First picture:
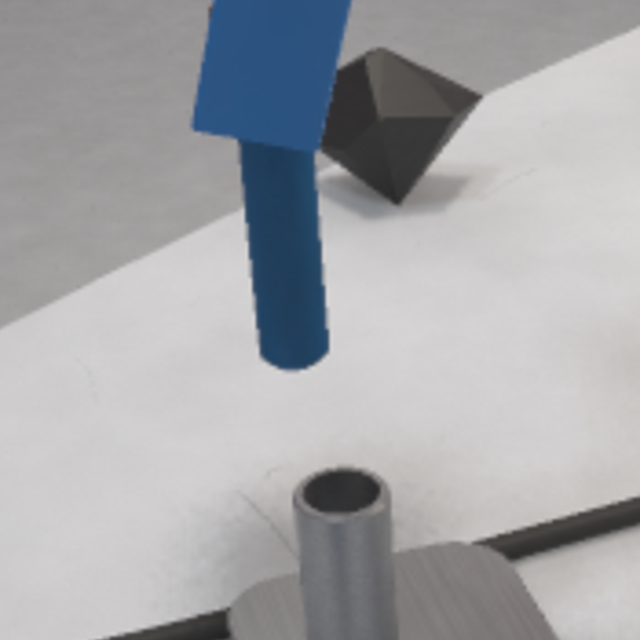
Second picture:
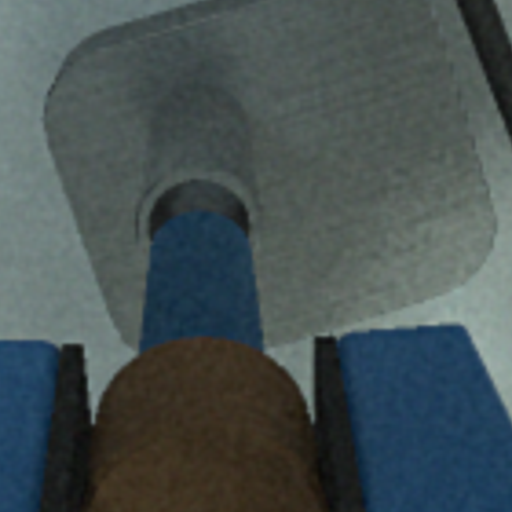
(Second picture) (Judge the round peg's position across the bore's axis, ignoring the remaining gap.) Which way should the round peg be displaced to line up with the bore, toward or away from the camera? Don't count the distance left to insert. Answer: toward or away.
away
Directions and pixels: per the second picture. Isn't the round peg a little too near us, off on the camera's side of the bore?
Yes
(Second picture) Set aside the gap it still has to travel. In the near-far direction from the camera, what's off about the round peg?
It's too near the camera.
